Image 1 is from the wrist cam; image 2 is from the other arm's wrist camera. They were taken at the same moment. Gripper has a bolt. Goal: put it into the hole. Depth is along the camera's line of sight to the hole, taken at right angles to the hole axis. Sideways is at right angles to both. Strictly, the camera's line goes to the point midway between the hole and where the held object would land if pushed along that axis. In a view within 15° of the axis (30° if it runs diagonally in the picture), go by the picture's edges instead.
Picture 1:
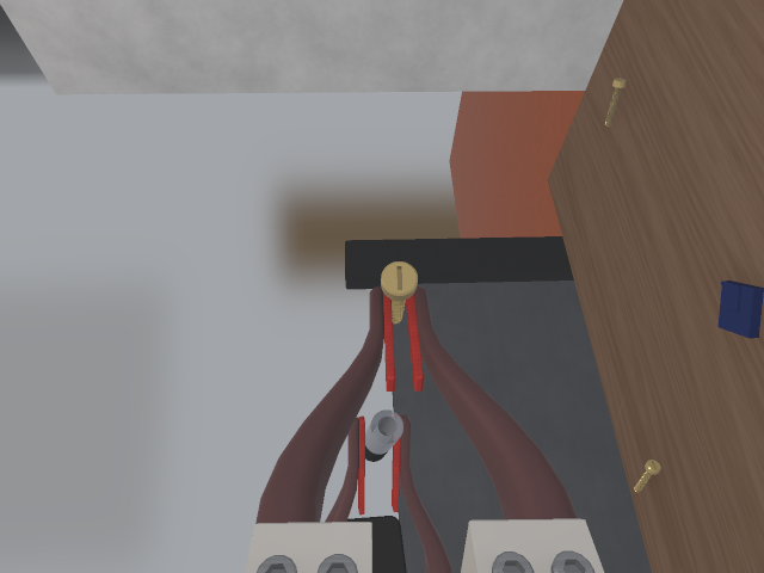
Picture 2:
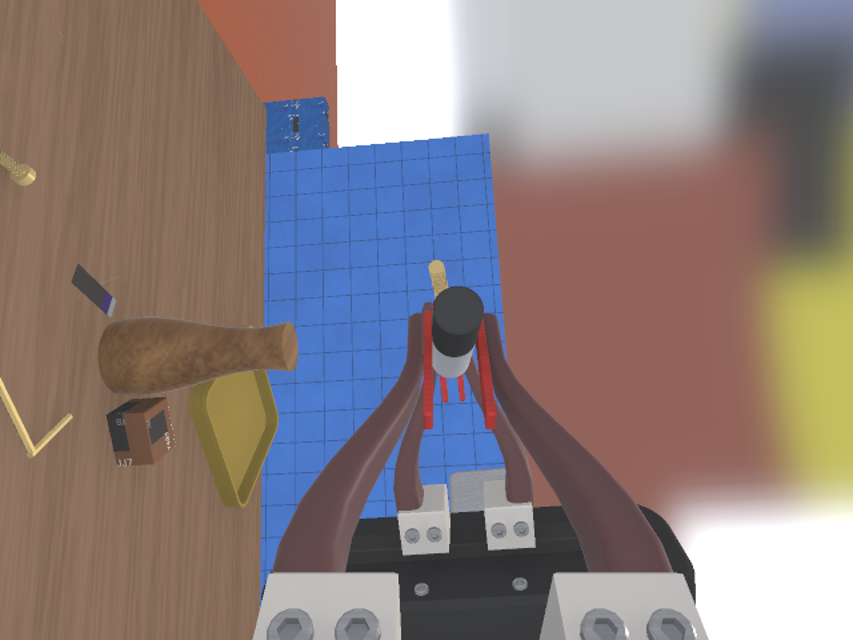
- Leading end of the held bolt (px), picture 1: [394, 316]
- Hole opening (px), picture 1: [387, 426]
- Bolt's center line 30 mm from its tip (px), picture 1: [398, 285]
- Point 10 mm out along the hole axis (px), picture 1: [391, 419]
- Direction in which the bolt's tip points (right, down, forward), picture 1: [-0.01, 0.33, 0.94]
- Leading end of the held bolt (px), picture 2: [436, 266]
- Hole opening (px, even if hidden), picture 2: [450, 359]
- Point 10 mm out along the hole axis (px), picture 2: [448, 367]
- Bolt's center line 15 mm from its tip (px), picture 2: [440, 288]
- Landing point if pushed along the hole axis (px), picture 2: [436, 250]
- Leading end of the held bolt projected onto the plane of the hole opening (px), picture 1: [390, 329]

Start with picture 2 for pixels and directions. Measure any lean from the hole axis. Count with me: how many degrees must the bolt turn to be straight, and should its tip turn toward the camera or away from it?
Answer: 6 degrees, toward the camera.

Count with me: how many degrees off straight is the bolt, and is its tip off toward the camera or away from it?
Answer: 6 degrees, away from the camera.

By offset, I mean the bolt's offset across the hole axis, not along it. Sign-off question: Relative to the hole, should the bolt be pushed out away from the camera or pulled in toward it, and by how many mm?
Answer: In toward the camera, 31.6 mm

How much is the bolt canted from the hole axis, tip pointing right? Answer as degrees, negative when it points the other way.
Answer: -7

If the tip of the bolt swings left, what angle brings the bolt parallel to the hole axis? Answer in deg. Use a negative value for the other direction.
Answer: -7

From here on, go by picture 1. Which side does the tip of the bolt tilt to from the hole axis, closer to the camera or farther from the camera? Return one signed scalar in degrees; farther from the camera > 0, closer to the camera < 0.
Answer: 9
